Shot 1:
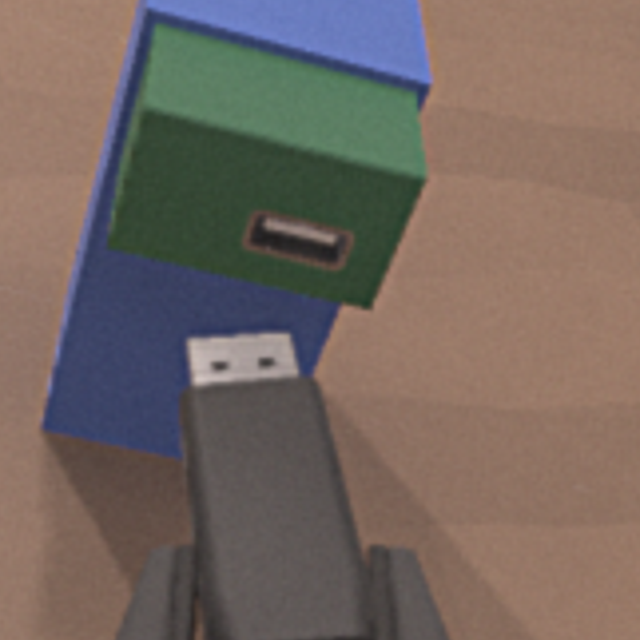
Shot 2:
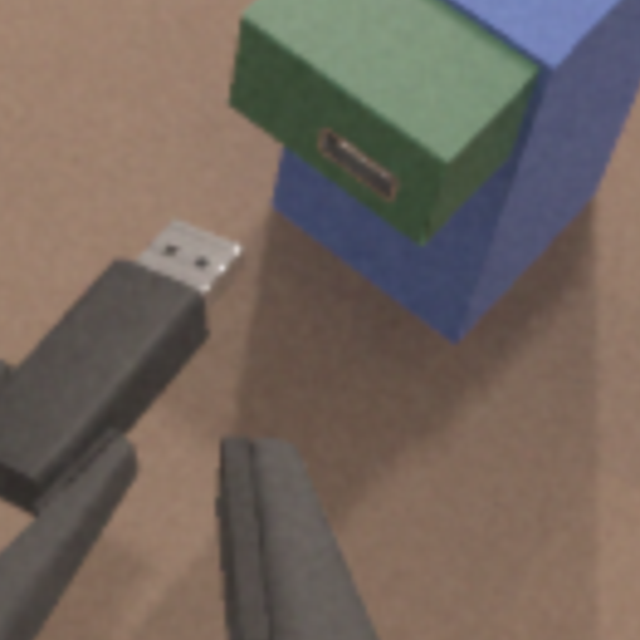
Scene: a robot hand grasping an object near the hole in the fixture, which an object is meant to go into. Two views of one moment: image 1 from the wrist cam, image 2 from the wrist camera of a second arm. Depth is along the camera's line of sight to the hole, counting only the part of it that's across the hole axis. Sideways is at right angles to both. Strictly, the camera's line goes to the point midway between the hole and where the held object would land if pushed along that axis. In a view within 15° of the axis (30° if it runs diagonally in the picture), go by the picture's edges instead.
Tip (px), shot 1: (238, 351)
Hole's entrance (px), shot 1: (298, 240)
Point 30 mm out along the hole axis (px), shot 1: (300, 390)
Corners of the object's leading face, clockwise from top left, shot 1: (186, 339), (289, 331), (289, 362), (188, 370)
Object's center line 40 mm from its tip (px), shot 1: (283, 596)
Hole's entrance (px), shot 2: (357, 164)
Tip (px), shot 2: (209, 242)
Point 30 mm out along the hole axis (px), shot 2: (225, 294)
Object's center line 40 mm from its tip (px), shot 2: (45, 431)
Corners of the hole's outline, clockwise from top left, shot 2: (326, 129), (394, 179), (389, 198), (321, 149)
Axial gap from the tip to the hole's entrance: 25 mm
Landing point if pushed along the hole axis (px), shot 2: (317, 138)
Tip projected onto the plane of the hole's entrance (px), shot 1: (243, 231)
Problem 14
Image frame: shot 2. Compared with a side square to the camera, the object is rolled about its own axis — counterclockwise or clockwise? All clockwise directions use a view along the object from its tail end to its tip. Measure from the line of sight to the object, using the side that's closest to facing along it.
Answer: Counterclockwise
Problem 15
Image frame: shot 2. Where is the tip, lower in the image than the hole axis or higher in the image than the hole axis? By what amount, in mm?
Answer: Higher, 7 mm
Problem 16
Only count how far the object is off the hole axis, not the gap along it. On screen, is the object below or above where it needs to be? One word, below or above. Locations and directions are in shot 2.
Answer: above
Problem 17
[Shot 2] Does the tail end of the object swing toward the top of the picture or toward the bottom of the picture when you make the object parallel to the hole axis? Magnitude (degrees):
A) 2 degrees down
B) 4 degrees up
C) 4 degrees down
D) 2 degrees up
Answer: B
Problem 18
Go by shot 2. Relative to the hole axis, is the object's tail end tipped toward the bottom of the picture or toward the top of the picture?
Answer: Down
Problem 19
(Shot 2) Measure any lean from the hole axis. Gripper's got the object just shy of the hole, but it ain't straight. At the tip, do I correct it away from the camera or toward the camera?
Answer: Toward
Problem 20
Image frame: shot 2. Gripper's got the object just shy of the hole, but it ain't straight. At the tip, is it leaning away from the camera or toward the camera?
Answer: Away
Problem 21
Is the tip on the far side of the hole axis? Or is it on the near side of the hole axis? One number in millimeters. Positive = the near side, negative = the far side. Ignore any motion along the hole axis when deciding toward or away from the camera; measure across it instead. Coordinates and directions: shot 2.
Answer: -3
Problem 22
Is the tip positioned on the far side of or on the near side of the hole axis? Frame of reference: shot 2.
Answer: Far side
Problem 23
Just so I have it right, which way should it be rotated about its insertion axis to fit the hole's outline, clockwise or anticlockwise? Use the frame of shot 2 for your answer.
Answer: Clockwise
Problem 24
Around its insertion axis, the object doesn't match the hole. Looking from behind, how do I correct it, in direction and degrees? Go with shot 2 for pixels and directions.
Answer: Clockwise by 17°
